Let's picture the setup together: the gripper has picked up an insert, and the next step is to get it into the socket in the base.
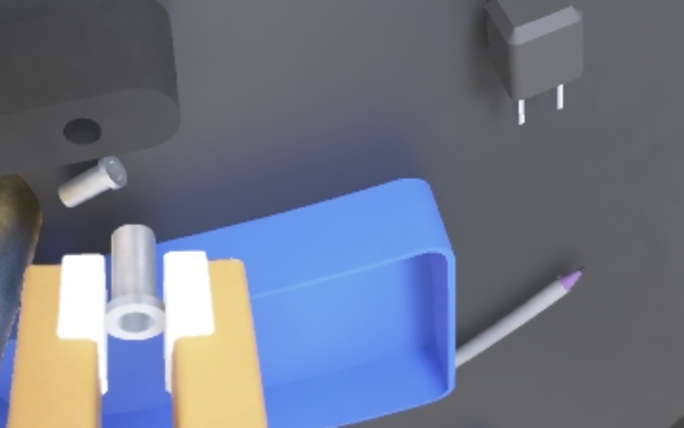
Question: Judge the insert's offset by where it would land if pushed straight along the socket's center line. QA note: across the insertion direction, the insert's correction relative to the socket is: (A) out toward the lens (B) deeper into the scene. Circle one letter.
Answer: B
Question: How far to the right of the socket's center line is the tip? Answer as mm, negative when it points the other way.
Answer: 10
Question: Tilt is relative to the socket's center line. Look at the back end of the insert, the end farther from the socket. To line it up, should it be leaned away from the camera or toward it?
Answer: Away
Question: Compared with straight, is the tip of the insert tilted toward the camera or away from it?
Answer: The tip is tilted 4.7° away from the camera.
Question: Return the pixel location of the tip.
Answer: (133, 238)
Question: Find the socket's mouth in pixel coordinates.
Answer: (82, 131)
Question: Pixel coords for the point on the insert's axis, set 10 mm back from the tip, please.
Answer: (134, 282)
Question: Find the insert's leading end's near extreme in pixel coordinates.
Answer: (133, 224)
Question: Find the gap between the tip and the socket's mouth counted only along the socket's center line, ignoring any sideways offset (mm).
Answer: 37
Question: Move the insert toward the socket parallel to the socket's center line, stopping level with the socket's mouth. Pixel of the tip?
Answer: (129, 96)
